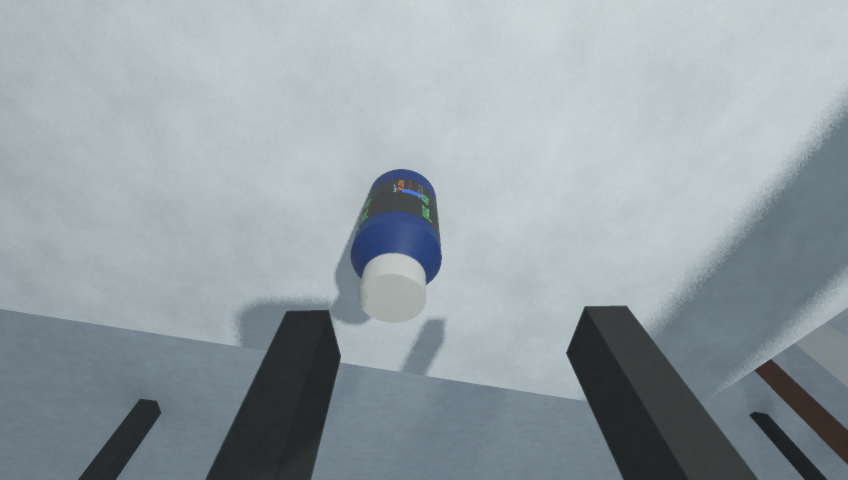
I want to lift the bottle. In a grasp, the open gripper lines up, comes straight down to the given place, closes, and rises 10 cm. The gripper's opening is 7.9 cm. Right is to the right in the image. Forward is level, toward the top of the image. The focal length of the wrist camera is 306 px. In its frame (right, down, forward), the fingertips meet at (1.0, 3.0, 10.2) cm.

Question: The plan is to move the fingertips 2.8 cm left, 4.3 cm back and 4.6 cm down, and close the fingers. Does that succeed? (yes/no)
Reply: no

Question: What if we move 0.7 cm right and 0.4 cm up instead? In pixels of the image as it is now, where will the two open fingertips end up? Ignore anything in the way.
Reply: (354, 340) and (598, 336)

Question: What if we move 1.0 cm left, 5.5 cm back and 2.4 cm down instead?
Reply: (345, 365) and (503, 363)

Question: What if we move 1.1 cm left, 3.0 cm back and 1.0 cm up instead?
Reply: (312, 407) and (530, 404)

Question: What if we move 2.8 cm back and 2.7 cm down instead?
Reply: (359, 323) and (531, 320)
